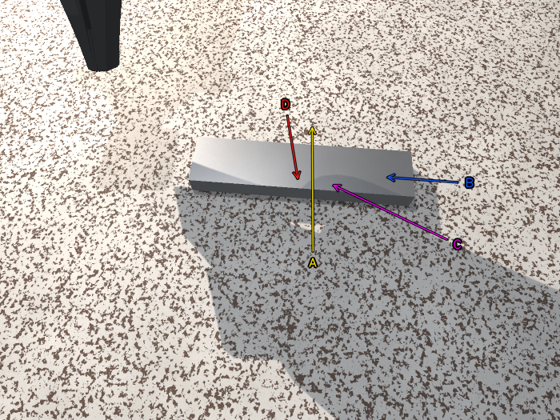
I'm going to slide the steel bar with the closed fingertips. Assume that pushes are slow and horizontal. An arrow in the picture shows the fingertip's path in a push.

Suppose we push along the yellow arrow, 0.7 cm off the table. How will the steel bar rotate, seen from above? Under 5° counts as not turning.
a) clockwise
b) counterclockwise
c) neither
b
